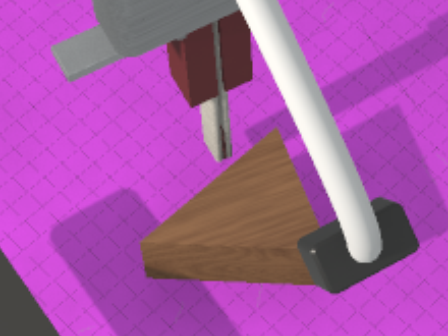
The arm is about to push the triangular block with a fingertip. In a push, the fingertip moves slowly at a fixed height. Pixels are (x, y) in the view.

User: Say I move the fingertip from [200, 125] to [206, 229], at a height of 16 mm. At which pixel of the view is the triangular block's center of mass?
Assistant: [250, 224]

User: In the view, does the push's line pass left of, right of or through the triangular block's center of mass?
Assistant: Left of it

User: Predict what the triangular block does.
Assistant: It slides, and turns counterclockwise by about 25° (seen from above).
